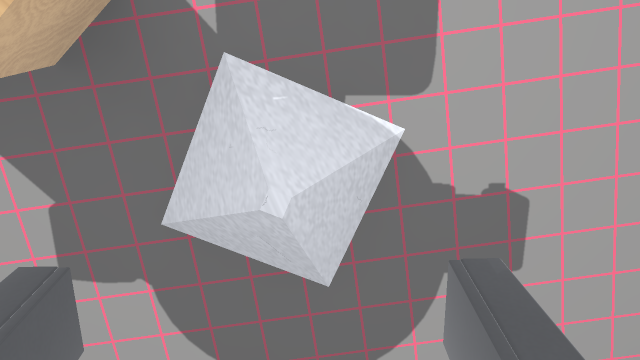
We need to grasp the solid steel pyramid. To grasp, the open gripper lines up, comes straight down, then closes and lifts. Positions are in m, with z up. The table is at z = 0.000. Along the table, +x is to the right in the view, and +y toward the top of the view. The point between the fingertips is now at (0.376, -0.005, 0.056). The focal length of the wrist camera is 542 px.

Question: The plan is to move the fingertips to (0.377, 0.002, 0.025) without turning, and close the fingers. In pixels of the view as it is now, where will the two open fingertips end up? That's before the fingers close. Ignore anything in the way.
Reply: (131, 213) and (421, 208)

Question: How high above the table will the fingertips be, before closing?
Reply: 0.025 m

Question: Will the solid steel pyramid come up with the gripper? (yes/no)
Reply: no
